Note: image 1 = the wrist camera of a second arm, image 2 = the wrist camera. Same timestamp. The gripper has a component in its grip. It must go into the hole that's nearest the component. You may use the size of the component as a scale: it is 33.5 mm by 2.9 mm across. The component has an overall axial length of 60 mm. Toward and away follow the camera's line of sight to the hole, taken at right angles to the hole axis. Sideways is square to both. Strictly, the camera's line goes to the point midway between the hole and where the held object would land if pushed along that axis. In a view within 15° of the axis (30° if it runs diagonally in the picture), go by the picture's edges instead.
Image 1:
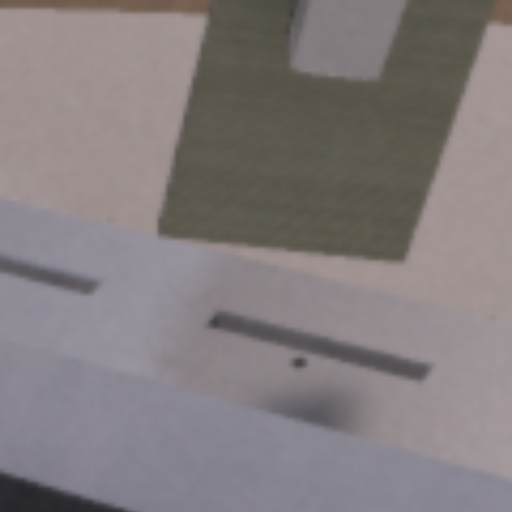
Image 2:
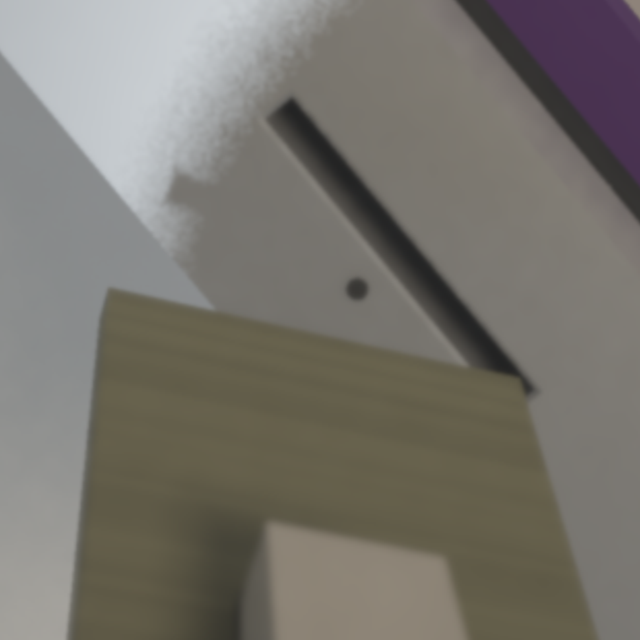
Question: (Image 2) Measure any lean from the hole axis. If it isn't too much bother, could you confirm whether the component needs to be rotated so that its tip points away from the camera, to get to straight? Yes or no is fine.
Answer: Yes
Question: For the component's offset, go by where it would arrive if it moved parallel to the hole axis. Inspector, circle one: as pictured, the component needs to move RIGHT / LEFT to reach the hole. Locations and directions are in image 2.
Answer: Right
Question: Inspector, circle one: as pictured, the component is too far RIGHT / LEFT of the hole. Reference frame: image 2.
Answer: Left
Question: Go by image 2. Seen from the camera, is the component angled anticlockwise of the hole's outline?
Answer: Yes
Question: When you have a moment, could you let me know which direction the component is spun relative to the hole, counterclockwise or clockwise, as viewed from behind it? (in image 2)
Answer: Counterclockwise
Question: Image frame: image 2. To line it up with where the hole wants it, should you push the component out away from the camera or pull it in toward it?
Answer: Pull in
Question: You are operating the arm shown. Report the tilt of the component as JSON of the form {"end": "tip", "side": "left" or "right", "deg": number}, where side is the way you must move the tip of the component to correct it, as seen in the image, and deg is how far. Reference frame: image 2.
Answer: {"end": "tip", "side": "right", "deg": 16}
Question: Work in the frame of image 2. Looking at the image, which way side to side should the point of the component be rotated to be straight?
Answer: Right
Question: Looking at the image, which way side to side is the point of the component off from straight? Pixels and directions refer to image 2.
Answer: Left
